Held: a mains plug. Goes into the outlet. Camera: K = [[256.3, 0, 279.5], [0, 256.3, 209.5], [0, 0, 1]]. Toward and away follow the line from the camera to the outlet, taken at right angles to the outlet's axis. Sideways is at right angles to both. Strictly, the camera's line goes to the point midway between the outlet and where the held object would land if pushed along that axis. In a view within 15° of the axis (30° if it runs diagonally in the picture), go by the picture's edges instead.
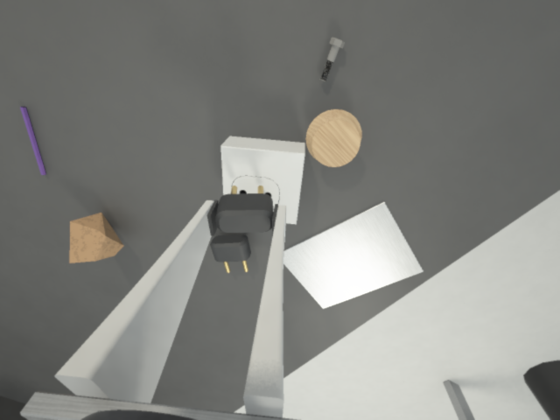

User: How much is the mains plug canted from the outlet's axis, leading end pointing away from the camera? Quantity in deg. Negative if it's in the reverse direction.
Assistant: -4

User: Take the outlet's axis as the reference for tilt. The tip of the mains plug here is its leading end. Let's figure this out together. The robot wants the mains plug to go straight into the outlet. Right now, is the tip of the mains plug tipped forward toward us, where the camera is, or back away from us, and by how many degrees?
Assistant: Forward toward us, 4 degrees.

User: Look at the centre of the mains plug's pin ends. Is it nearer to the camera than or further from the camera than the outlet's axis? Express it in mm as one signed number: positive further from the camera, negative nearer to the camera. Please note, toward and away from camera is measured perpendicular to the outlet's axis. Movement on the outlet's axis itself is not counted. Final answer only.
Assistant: -5.1

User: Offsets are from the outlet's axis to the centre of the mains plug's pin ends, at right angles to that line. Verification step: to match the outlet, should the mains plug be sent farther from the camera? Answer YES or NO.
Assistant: YES

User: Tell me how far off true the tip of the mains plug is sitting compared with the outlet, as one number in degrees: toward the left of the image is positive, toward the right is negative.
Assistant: 10°

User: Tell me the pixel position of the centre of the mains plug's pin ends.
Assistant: (247, 187)

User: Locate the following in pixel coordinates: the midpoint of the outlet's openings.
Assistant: (255, 194)

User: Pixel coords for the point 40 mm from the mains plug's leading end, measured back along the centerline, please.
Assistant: (245, 223)

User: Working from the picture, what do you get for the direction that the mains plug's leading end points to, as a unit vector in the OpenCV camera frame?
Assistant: [-0.06, -0.61, 0.79]

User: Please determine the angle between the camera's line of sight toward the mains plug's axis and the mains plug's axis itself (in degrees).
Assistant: 33°

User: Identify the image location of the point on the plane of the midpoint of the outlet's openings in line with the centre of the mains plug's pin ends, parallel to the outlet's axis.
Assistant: (248, 185)

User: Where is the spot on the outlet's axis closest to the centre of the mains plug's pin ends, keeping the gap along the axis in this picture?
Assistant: (254, 196)

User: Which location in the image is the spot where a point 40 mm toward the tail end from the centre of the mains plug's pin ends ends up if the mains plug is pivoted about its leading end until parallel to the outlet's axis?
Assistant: (235, 216)
